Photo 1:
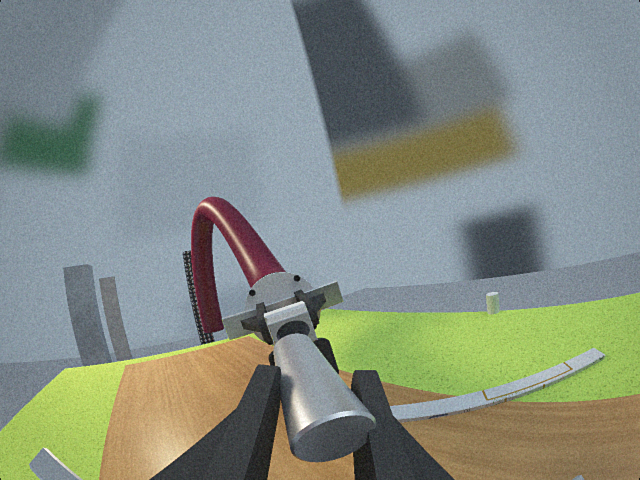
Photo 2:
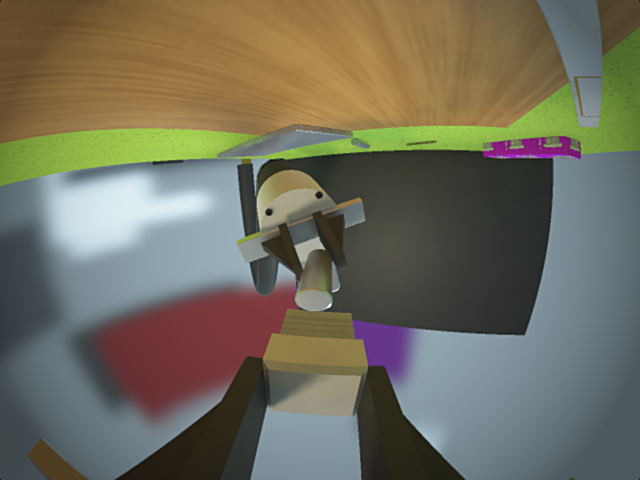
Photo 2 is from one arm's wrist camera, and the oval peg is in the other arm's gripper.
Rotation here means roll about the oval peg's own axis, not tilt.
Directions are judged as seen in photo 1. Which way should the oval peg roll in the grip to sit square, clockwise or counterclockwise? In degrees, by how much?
Clockwise, 20 degrees
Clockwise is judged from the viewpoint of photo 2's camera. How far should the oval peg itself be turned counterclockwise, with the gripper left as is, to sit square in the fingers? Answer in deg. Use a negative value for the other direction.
20
